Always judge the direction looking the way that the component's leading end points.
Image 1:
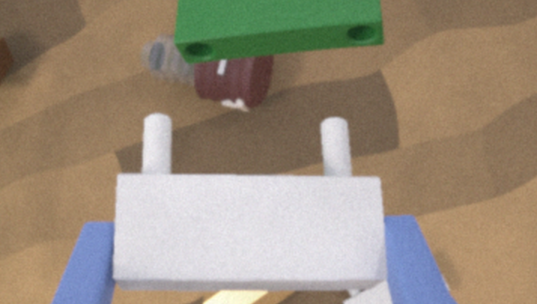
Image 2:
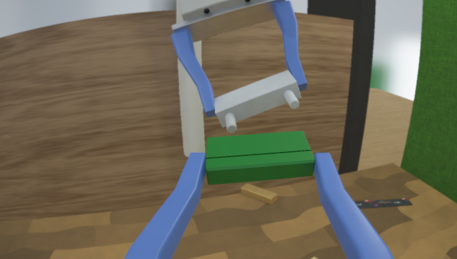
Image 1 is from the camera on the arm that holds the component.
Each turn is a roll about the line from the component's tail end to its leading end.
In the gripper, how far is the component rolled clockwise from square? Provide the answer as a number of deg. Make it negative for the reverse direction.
6
